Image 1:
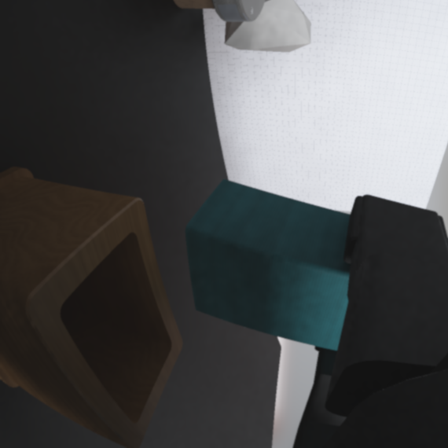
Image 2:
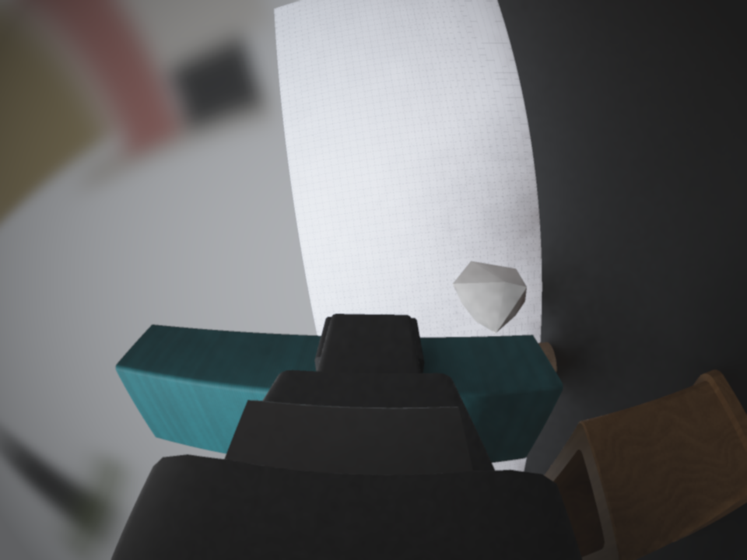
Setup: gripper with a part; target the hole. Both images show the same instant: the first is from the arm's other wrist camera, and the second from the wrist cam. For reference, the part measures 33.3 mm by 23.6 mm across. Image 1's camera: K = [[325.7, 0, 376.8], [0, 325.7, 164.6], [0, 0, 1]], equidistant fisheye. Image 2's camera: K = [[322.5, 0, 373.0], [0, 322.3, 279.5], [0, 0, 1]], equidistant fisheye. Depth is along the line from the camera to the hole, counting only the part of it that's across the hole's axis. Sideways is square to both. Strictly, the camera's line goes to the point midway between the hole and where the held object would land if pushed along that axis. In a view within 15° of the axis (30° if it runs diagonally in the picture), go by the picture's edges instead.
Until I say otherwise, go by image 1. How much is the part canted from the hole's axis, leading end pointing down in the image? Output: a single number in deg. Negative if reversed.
-9.0
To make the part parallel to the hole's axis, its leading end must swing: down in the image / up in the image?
down
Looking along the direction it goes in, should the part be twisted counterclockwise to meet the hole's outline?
No.
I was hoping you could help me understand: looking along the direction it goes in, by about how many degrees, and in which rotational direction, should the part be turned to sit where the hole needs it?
8.0° clockwise
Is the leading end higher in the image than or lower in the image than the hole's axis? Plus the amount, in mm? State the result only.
higher, 24.7 mm
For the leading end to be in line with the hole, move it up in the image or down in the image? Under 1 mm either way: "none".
down
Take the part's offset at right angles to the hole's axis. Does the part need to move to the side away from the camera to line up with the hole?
No
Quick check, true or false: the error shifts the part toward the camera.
False
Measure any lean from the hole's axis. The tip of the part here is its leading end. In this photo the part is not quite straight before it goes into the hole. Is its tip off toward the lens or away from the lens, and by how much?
Toward the lens, 5.0°
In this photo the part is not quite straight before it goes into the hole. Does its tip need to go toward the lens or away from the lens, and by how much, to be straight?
Away from the lens, 5.0°
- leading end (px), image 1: (207, 246)
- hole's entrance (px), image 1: (128, 334)
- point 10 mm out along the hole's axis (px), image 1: (170, 347)
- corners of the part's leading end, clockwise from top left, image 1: (225, 177), (223, 259), (196, 312), (184, 227)
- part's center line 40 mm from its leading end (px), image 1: (344, 286)
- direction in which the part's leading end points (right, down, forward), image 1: [-0.96, -0.26, -0.11]
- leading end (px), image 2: (530, 398)
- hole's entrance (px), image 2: (568, 515)
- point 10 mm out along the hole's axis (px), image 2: (532, 523)
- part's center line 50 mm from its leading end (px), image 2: (364, 405)
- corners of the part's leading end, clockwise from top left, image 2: (531, 332), (564, 386), (524, 460), (505, 406)
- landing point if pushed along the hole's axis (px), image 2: (540, 397)
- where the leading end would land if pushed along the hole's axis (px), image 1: (196, 245)
